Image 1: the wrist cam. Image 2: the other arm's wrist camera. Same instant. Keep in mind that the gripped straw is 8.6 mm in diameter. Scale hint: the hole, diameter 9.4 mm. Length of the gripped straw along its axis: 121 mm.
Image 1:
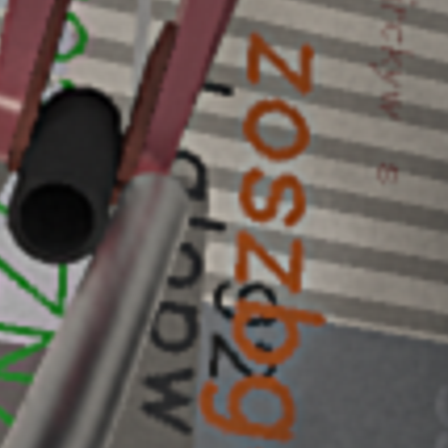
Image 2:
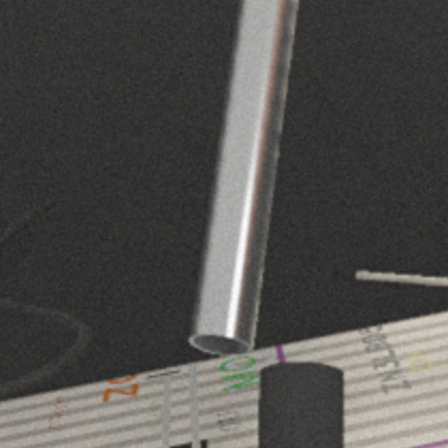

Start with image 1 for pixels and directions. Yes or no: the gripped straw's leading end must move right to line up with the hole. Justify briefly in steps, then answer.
Tip at (154, 207), hole at (56, 219)
Gap along the axis ≈ 2.3 mm
Pushed straight in, it lands at (155, 200)
Its miss has a component of 93.7 px right
Scale that way ≈ 8.34 px/mm
Offset = 93.7 / 8.34 = 11.2 mm
=> No

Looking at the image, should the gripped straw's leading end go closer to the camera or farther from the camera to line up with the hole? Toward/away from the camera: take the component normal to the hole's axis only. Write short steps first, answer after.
Image 1: tip at (154, 207), hole at (56, 219)
Image 2: tip at (221, 345), hole at (302, 374)
Let g be the gap along the axis, d the offset away from image 1's camera, and s the offset to the right in image 1
s ≈ 11.2 mm
In image 1 it looks -4.4 mm out along the axis: 0.37 g + 0.93 d - 0.07 s = -4.4
In image 2 it looks 3.6 mm out along the axis: 0.96 g - 0.28 d + 0.01 s = 3.6
Solving: g = 2.2 mm, d = -4.8 mm
=> Farther

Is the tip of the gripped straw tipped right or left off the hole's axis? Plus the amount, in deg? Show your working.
Tip at (154, 207)
50 mm back along its center line: (77, 394)
If it were straight, that would be at (131, 399)
The difference has a component of 53.4 px left
At about 10.79 px/mm, that's 53.4 / 10.79 = 4.9 mm
Its tail end leans asin(4.9 / 50) = 6° that way, so its tip points right
=> Right, 6 degrees
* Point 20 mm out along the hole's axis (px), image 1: (39, 284)
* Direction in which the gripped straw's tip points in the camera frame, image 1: [0.14, -0.48, 0.87]
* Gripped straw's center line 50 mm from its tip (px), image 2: (265, 25)
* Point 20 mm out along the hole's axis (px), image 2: (304, 242)
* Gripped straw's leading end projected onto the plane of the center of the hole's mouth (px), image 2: (220, 361)

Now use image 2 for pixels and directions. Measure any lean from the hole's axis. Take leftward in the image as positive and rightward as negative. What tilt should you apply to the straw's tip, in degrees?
-6°

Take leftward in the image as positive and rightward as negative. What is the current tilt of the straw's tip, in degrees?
6°

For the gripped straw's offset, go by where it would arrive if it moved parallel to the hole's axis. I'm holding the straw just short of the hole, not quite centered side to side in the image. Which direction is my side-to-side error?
Leftward.

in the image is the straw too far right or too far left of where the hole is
too far left

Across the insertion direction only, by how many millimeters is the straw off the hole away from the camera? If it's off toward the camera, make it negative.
-4.7 mm

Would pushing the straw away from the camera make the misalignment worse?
No
